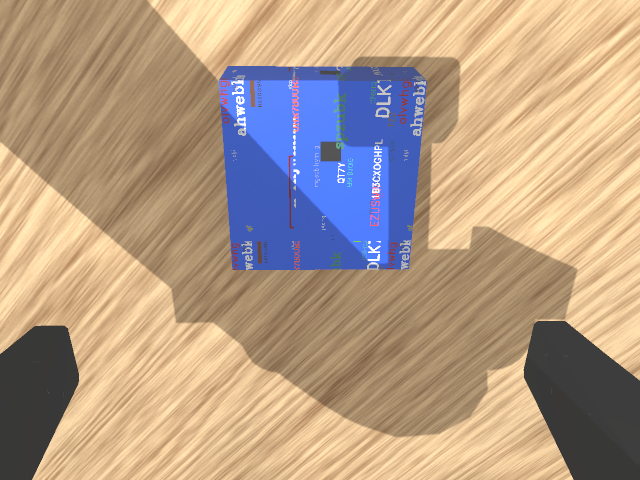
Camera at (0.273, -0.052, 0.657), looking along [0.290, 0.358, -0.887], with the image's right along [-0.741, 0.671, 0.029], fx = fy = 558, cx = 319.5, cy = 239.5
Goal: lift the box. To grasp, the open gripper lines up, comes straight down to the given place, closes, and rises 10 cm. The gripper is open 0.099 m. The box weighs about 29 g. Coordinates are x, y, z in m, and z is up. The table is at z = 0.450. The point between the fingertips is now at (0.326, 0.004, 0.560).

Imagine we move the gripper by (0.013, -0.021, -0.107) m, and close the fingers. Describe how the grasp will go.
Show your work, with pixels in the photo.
Open fingertips: (108, 157) and (369, 157)
Their height above the table: 0.003 m
Way in: a finger hits the box at (376, 160).
Answer: A finger hits the box on the way in.
